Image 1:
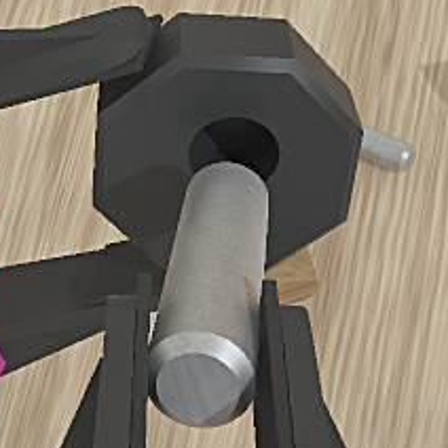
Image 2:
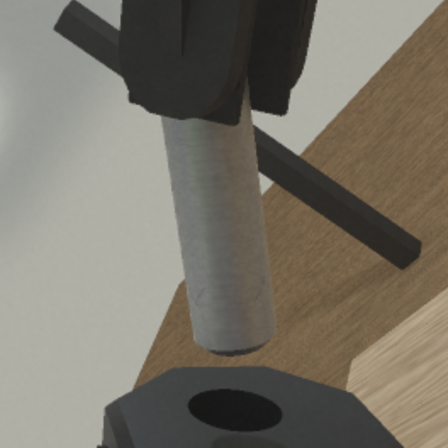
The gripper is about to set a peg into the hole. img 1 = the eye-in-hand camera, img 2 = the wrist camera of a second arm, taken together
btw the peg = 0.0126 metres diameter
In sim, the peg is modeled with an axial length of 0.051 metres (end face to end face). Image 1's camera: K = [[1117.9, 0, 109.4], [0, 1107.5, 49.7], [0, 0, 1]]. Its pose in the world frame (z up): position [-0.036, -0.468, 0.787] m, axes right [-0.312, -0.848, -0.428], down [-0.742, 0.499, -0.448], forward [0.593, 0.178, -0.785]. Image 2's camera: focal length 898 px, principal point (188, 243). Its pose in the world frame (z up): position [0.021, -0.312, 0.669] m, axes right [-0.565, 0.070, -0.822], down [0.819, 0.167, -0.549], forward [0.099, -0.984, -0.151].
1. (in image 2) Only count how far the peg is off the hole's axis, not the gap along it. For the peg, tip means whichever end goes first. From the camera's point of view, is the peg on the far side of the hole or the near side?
The near side

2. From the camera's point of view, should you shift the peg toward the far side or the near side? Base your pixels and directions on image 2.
The far side
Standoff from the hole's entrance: 11.6 mm

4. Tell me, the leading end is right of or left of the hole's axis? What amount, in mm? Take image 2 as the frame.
Left, 0.9 mm

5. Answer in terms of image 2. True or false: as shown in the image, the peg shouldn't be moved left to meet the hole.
True
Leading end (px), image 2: (236, 343)
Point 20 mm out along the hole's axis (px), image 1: (242, 230)
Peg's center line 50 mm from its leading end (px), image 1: (198, 381)
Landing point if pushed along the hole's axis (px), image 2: (229, 412)
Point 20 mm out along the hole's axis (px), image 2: (248, 288)
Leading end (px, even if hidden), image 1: (227, 195)

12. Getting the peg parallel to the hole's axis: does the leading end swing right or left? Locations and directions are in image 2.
Left
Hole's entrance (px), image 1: (233, 155)
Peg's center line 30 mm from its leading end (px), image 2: (210, 149)
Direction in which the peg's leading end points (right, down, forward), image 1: [0.16, -0.30, 0.94]
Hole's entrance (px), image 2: (235, 409)
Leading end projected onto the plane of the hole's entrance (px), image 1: (223, 154)

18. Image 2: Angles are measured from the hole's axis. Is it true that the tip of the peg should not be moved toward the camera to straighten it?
No

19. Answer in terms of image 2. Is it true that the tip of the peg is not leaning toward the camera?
Yes
